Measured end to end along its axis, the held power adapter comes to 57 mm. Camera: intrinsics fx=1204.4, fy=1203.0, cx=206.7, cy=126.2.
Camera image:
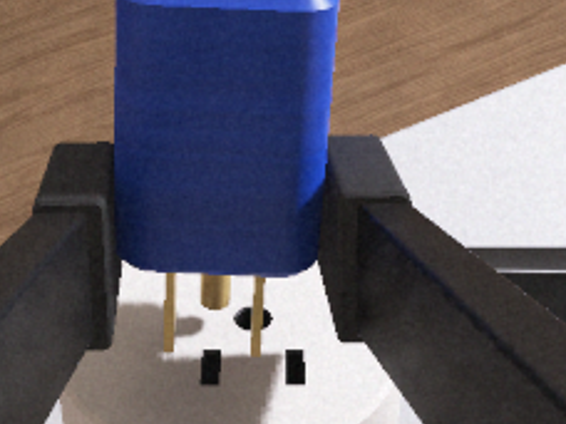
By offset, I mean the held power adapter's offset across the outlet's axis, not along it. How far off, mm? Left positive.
6 mm
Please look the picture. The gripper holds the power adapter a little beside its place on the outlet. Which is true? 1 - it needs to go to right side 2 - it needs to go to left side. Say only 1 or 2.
1
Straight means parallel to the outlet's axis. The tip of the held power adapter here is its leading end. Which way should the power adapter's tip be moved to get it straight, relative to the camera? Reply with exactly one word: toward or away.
away
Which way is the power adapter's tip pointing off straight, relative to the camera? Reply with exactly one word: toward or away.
toward
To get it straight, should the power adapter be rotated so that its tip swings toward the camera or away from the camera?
Away from the camera
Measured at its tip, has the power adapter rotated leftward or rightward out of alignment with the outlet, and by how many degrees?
Leftward, 4°
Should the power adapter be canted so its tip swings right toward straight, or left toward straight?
Right
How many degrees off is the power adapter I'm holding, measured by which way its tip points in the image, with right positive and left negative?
-4°
